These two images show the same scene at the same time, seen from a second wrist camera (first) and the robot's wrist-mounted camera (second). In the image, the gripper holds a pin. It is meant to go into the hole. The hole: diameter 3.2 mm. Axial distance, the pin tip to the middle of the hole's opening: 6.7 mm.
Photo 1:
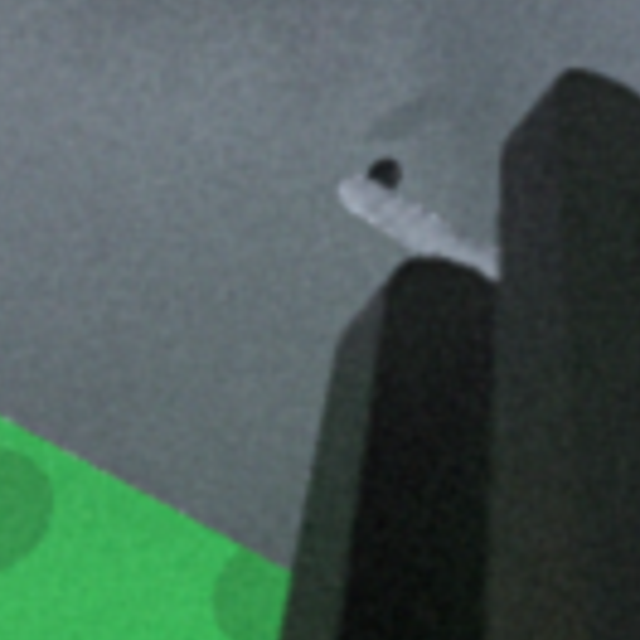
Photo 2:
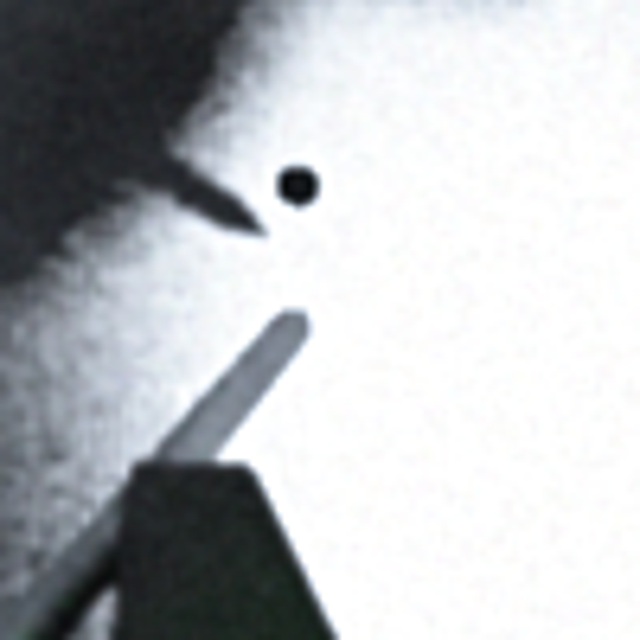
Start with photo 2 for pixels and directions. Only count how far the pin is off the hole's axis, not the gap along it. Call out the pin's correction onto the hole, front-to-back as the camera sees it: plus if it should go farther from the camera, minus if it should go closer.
-5.9 mm
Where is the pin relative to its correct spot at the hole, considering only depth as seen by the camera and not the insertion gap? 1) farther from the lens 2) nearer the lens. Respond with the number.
1
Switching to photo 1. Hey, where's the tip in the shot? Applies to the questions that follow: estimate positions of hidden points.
(340, 184)
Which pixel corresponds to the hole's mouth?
(384, 175)
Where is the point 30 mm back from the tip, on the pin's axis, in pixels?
(482, 264)
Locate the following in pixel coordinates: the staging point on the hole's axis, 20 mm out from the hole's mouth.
(434, 306)
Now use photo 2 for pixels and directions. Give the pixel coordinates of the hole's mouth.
(298, 186)
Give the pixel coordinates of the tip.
(308, 309)
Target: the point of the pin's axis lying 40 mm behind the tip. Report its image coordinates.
(84, 572)
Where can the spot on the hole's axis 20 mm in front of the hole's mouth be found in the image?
(329, 272)
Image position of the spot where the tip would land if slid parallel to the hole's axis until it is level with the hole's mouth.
(298, 278)
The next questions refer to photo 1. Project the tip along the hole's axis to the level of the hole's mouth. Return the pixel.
(328, 144)
